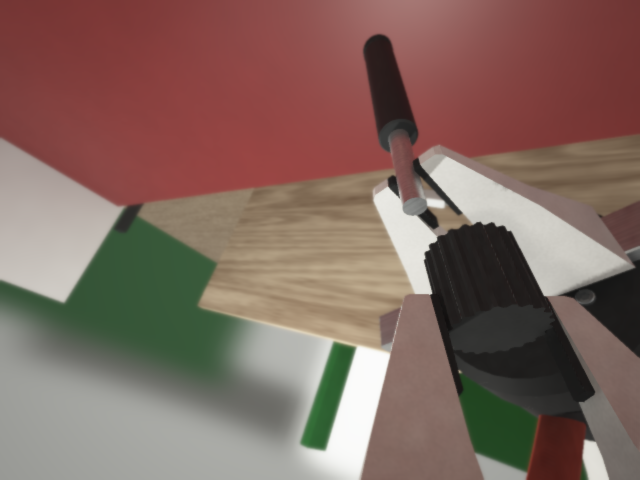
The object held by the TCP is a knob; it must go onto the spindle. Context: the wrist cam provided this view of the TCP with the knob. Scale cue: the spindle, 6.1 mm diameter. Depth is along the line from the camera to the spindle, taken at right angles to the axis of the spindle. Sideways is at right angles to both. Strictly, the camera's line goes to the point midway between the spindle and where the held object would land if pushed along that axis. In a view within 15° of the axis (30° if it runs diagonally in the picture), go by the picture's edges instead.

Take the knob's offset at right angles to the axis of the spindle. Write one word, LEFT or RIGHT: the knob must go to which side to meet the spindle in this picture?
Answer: LEFT

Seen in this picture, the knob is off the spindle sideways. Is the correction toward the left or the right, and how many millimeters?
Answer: Toward the left, 9 mm

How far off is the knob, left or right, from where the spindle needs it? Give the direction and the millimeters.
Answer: 9 mm right

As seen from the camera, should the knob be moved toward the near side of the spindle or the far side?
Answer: near
